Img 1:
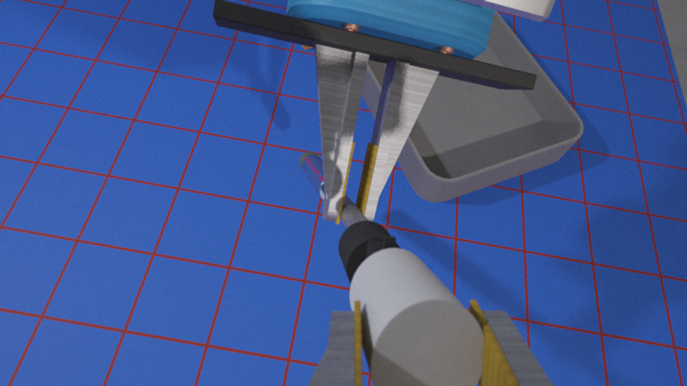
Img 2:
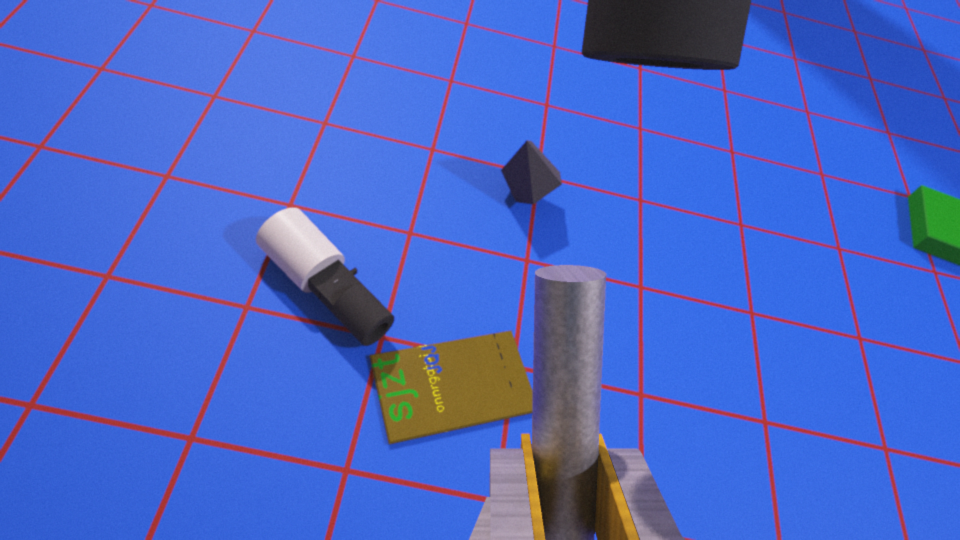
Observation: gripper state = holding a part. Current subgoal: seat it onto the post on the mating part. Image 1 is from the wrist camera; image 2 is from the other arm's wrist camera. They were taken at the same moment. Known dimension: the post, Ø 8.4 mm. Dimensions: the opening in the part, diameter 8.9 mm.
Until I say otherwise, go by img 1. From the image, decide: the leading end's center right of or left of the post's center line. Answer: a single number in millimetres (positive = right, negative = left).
-7
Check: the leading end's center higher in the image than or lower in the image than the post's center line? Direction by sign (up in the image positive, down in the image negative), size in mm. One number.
6
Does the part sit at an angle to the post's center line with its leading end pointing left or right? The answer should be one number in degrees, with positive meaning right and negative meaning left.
5
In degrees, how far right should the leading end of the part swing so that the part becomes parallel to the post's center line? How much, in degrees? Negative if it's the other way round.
-5
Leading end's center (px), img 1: [365, 246]
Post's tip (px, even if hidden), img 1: [366, 236]
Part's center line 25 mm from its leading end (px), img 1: [383, 279]
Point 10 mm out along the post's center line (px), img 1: [374, 246]
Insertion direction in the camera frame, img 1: [-0.21, -0.25, 0.94]
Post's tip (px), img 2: [570, 273]
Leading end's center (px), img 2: [657, 62]
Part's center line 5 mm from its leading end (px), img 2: [665, 11]
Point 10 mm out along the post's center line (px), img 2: [573, 188]
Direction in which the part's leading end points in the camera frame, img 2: [-0.09, 0.96, 0.27]
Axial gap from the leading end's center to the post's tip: 23 mm
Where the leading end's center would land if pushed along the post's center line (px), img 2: [644, 282]
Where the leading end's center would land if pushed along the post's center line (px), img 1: [347, 221]
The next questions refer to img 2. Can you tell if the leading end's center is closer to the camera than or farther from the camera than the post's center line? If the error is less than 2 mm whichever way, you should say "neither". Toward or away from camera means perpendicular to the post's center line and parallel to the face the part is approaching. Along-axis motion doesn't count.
Closer
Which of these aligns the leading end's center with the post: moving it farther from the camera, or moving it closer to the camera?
Farther
